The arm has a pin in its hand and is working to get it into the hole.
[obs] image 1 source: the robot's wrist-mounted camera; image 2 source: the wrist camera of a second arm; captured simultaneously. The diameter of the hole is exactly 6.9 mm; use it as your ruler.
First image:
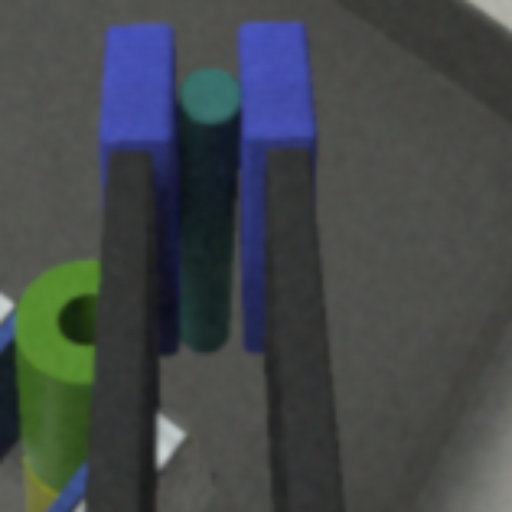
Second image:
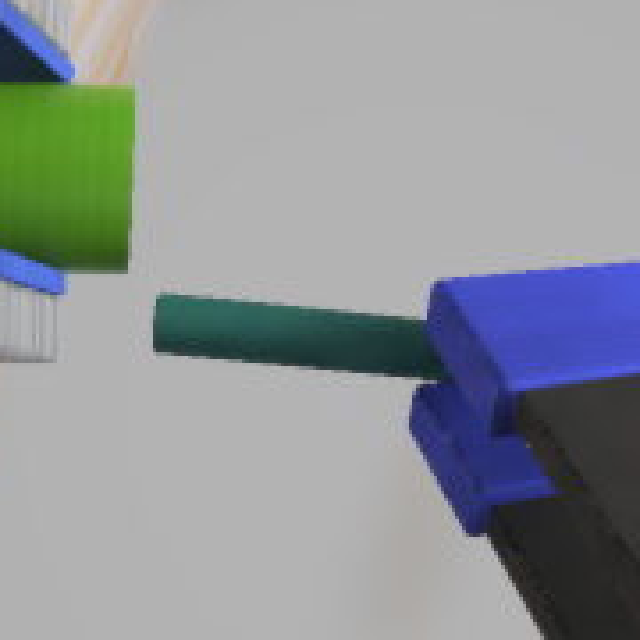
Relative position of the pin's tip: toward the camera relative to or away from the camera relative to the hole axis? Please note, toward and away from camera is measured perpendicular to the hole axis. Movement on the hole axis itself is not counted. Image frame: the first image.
Toward
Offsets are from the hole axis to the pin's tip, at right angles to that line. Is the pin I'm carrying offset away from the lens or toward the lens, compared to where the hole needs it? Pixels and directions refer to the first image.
It's offset toward the lens.
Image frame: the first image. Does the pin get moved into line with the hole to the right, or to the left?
left
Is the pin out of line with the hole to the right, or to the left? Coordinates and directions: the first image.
right
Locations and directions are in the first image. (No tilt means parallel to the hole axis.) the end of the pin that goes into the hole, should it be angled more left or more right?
left
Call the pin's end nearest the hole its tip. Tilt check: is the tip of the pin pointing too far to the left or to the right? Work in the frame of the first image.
right
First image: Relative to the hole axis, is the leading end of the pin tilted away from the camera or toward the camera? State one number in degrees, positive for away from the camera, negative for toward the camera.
11
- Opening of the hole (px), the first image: [88, 319]
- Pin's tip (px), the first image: [205, 331]
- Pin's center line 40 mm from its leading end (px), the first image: [209, 142]
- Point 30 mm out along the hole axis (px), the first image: [85, 138]
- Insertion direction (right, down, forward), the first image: [-0.06, 0.75, 0.66]
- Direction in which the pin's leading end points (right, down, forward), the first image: [-0.03, 0.61, 0.79]
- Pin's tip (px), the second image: [156, 322]
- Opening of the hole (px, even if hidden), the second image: [129, 179]
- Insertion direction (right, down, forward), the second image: [-0.96, 0.00, -0.29]
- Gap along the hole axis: 2.9 mm
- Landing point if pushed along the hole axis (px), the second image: [124, 322]
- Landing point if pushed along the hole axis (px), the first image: [203, 346]
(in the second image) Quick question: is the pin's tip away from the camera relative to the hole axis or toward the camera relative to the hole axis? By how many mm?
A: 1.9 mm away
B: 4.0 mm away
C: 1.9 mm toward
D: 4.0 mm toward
B
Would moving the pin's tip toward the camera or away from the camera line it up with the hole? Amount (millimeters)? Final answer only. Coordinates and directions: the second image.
Toward, 4.0 mm
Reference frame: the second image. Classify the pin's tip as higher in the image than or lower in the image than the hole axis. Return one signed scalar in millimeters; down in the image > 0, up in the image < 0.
12.5
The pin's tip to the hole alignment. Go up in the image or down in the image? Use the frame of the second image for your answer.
Up
